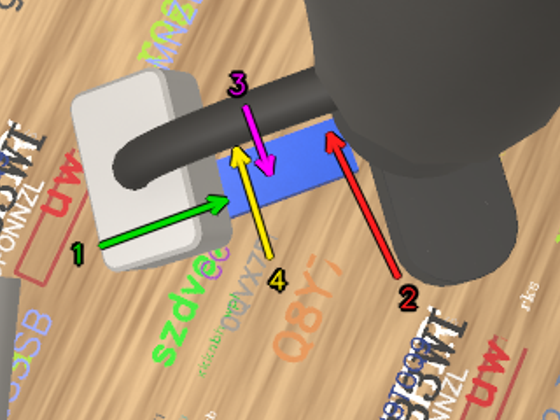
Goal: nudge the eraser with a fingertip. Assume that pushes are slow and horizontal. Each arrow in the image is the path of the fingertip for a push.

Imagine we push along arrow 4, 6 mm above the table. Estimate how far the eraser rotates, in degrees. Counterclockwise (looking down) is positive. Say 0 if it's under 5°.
-52
